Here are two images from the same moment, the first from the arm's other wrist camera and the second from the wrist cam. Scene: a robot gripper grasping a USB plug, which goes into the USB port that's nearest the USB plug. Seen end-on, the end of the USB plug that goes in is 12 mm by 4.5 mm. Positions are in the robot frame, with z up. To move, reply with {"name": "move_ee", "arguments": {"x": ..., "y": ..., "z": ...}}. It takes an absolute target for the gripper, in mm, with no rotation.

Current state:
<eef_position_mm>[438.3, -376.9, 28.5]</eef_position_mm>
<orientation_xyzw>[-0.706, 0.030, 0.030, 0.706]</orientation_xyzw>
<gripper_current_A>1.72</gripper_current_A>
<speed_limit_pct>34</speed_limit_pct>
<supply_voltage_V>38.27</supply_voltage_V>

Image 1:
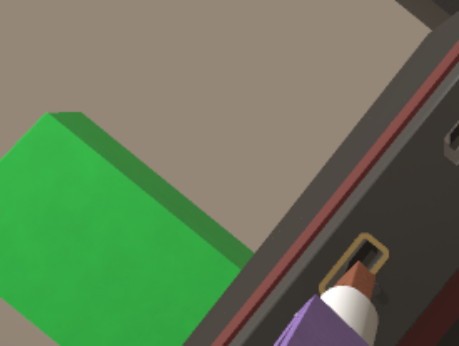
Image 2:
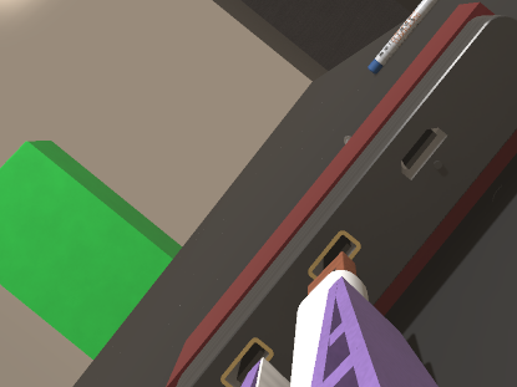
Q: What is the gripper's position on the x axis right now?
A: 438.3 mm
